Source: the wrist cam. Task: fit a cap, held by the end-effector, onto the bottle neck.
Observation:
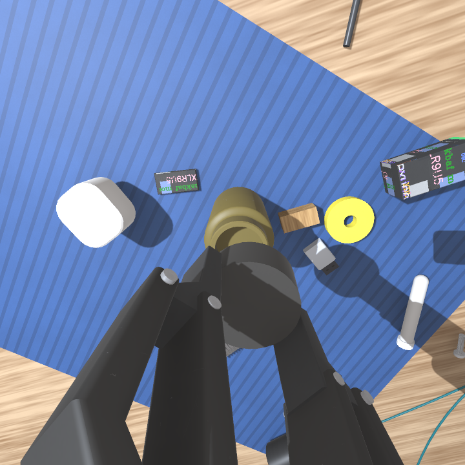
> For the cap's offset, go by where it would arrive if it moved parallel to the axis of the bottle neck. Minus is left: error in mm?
4.7 mm

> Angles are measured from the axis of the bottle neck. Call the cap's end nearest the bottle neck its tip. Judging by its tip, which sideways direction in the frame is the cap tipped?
Right

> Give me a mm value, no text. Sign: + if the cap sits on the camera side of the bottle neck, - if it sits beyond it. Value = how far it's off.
1.4

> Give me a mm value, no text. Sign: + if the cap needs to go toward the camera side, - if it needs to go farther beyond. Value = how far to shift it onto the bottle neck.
-1.4
